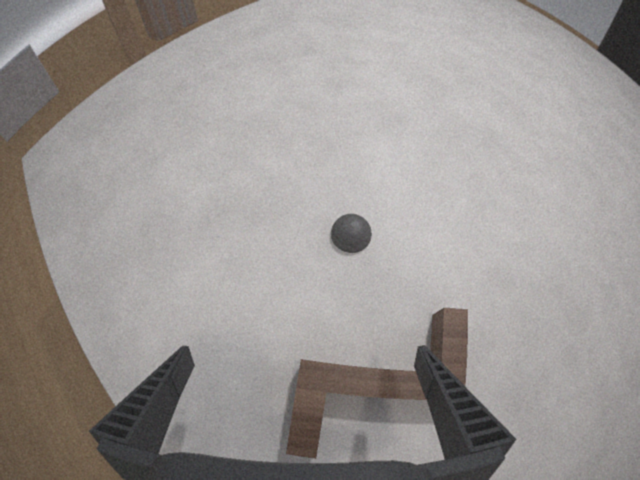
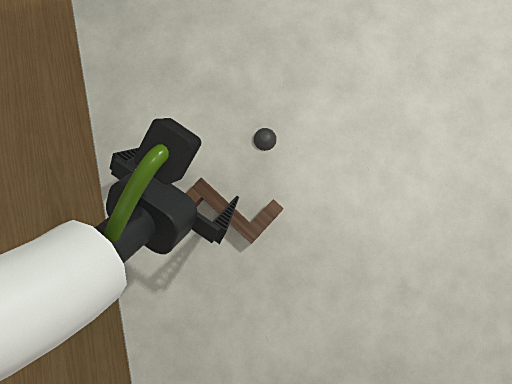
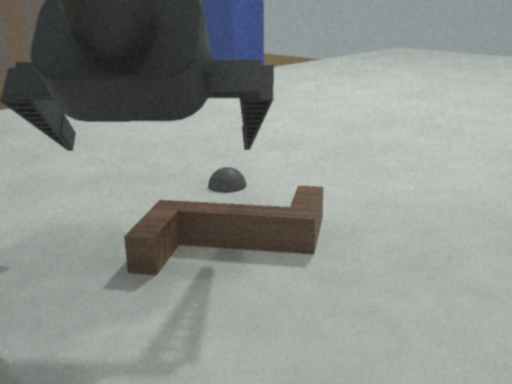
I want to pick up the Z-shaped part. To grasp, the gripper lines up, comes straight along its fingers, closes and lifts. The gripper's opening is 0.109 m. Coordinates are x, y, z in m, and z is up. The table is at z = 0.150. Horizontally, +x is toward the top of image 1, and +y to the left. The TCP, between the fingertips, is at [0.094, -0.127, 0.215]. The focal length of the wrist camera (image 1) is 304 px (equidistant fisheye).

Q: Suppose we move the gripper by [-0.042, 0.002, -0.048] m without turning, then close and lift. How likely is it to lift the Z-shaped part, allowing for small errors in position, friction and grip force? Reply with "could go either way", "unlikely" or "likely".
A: likely

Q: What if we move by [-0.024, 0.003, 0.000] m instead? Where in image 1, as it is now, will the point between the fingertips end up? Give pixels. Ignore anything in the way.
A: [294, 411]

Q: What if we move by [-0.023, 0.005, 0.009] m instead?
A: [288, 410]
